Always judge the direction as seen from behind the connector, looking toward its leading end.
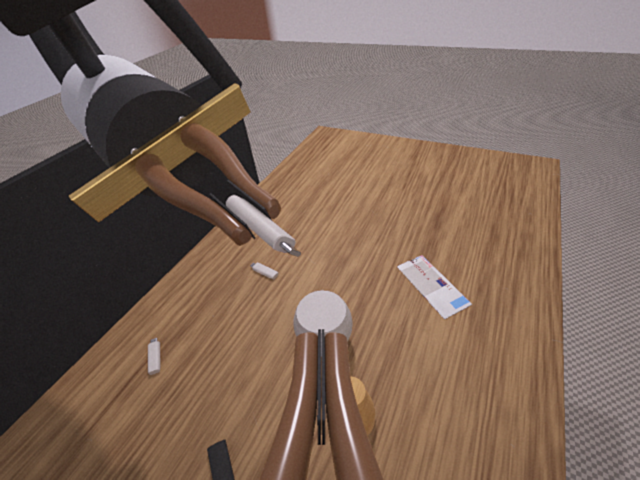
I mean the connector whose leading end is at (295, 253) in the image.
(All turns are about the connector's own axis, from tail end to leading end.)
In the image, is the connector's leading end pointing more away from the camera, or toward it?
toward
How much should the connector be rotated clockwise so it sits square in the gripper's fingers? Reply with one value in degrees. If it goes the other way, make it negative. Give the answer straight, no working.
-26
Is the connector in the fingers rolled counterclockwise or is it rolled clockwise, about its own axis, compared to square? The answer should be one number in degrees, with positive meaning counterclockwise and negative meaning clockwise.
-26
